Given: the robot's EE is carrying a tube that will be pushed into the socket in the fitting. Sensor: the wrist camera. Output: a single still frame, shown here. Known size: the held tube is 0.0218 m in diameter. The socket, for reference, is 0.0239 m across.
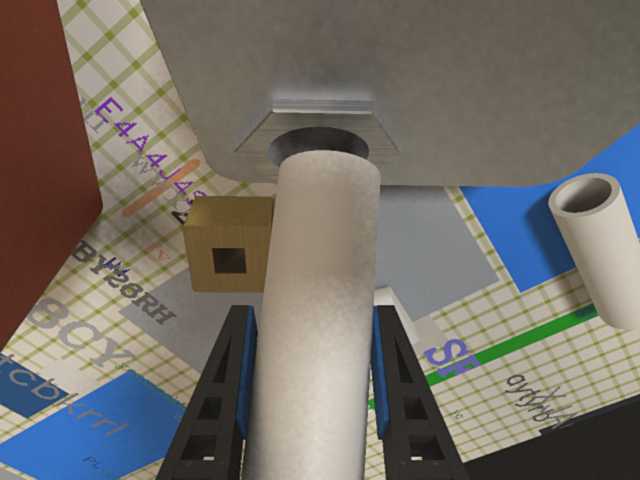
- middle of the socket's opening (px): [318, 154]
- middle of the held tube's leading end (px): [329, 175]
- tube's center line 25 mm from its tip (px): [319, 288]
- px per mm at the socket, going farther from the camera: 2.1
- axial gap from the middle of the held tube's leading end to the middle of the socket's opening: 9 mm
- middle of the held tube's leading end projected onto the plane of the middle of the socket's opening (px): [329, 139]
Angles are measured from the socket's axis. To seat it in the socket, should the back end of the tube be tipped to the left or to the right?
right
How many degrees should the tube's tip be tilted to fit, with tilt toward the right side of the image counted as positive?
-5°
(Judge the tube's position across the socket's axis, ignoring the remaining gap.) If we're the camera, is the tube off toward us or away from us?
toward us
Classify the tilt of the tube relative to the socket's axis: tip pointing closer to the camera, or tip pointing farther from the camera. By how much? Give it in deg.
0 deg
